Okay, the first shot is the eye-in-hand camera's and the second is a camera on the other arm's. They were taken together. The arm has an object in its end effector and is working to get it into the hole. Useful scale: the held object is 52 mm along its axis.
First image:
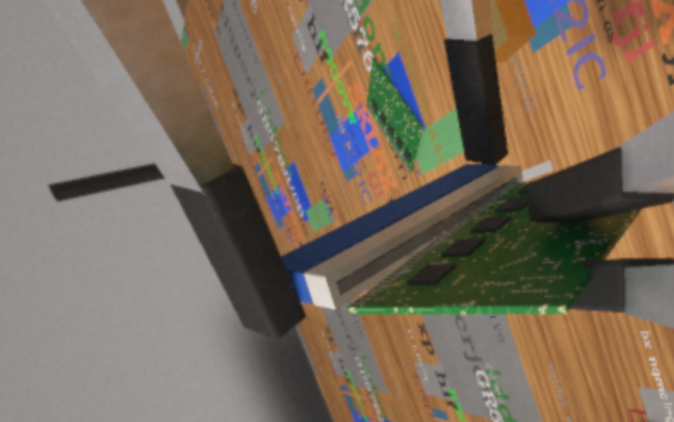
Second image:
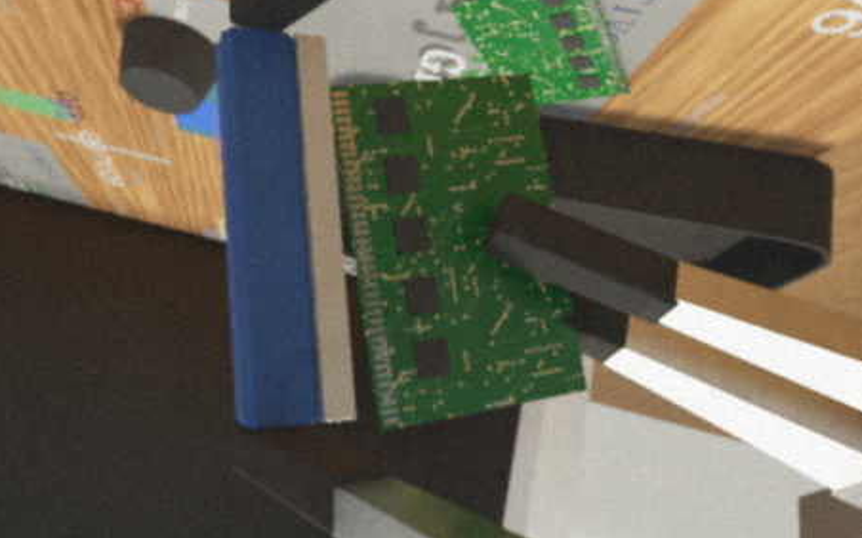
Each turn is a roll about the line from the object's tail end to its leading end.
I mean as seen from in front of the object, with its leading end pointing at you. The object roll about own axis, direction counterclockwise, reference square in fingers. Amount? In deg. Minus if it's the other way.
-27
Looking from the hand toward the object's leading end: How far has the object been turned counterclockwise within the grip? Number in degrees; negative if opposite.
27
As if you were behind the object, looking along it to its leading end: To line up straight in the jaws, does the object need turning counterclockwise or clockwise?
clockwise
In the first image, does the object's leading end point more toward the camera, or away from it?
away
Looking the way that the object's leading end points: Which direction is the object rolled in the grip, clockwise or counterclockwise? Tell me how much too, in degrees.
counterclockwise, 27 degrees
